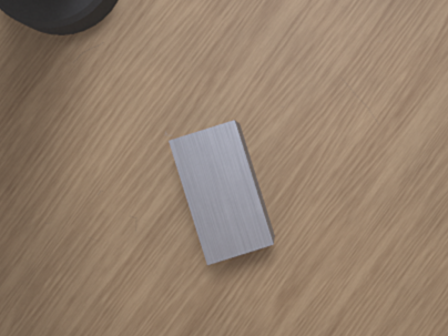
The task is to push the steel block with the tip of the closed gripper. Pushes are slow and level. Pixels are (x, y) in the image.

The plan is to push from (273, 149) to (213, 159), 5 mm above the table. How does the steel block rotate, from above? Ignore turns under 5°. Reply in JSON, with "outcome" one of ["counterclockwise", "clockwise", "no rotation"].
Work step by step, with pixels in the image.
In the image, it goes mostly left.
The center of mass is at (224, 190).
The push's line passes above the center of mass.
Pushing left, above the center of mass, turns it counterclockwise.
Answer: {"outcome": "counterclockwise"}
